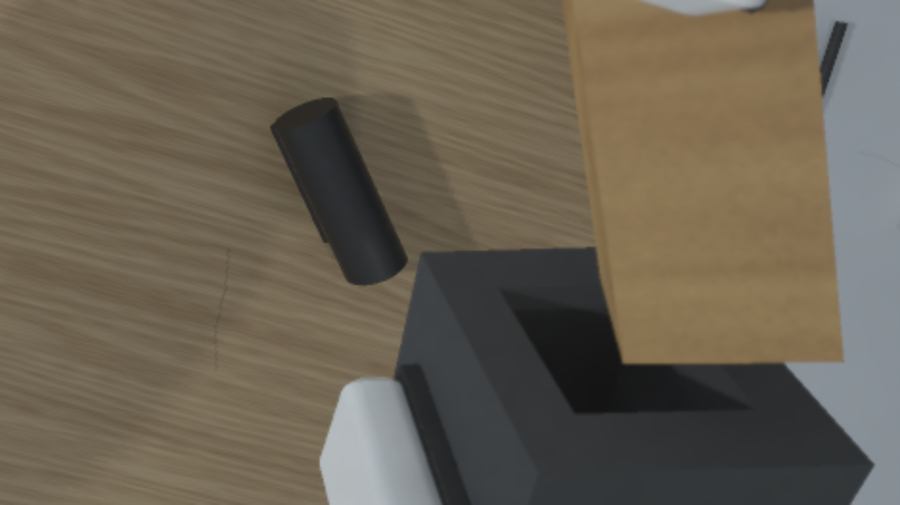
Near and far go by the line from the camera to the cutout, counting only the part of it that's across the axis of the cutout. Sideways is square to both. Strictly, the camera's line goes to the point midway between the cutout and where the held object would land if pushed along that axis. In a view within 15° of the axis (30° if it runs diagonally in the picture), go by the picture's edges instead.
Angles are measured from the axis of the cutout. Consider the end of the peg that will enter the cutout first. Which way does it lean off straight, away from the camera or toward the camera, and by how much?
Toward the camera, 5°
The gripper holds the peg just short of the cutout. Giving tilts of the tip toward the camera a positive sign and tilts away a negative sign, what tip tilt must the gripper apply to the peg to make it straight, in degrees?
-5°
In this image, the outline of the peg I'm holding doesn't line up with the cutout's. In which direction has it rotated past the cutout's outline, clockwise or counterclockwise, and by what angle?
Clockwise, 21°.
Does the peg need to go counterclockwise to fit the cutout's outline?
Yes
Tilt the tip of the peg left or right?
Left
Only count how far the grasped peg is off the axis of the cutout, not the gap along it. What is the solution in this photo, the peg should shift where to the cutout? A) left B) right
A
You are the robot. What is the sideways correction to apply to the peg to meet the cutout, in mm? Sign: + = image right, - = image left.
-5.2 mm
